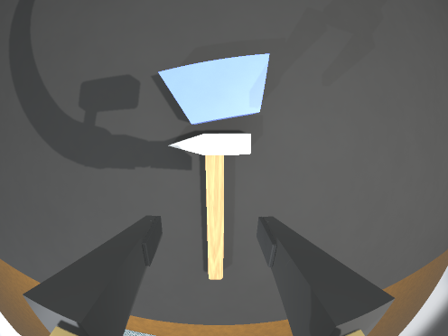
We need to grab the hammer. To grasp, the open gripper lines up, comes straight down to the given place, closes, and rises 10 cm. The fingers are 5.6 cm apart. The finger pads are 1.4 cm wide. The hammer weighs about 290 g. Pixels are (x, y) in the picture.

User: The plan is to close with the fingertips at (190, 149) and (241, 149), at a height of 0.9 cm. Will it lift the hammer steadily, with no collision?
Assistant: No
